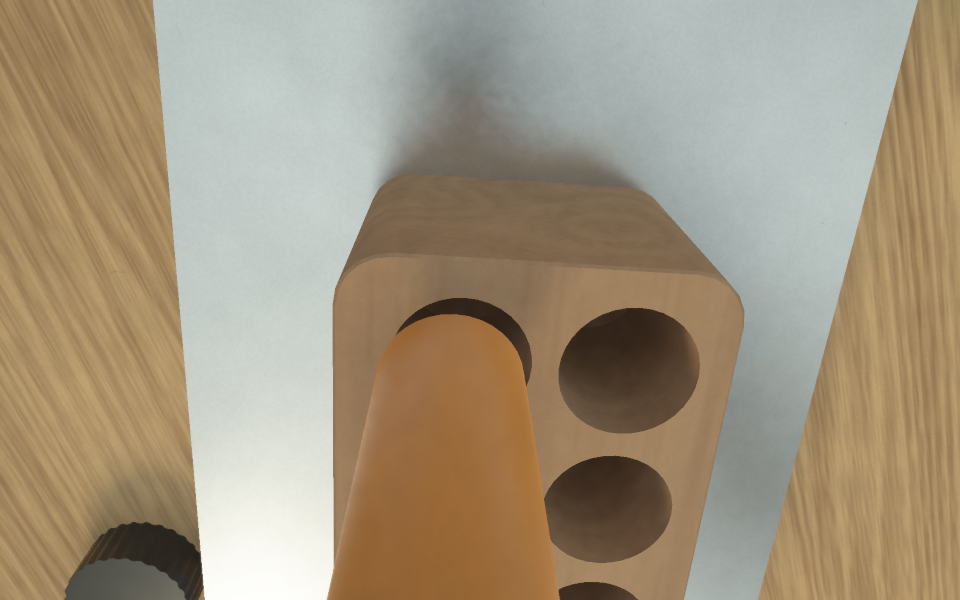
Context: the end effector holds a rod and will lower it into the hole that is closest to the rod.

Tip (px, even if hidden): (450, 376)
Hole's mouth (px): (460, 364)
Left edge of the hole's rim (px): (388, 362)
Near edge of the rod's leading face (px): (451, 320)
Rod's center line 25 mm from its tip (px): (448, 454)
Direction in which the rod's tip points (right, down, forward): [-0.02, -0.38, 0.92]
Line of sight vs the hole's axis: 27°
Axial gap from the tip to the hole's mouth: 8.4 mm
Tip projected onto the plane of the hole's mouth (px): (451, 355)
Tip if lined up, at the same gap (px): (460, 384)
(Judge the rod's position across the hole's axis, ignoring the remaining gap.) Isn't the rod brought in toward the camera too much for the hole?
Yes
